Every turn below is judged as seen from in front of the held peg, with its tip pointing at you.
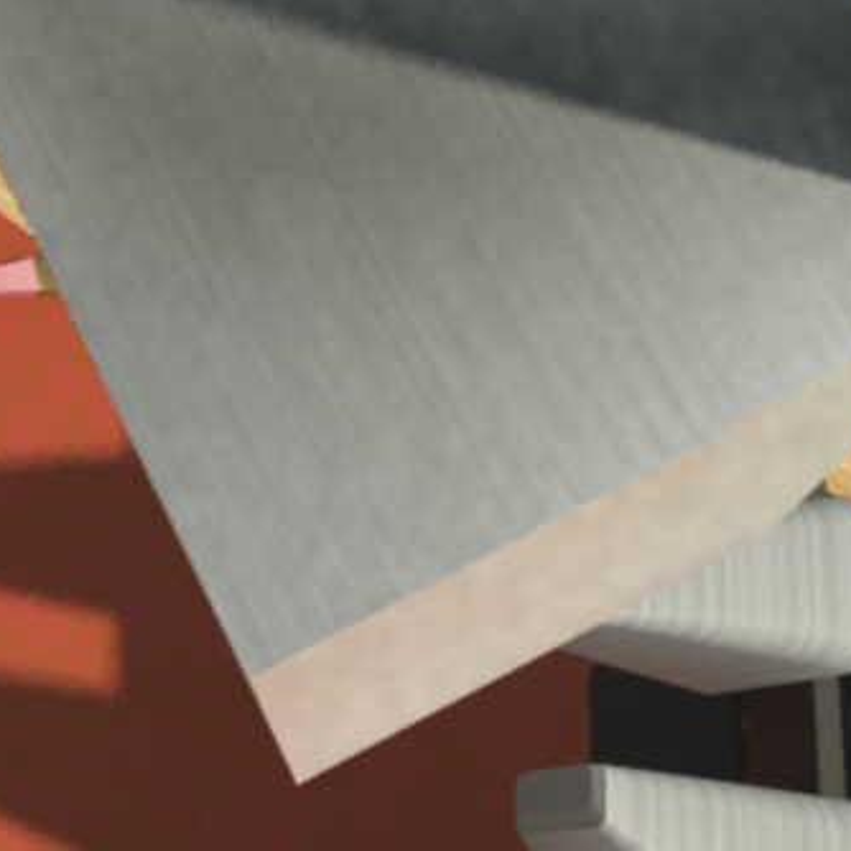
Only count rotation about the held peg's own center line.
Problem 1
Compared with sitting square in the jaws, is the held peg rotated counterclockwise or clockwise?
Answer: Clockwise
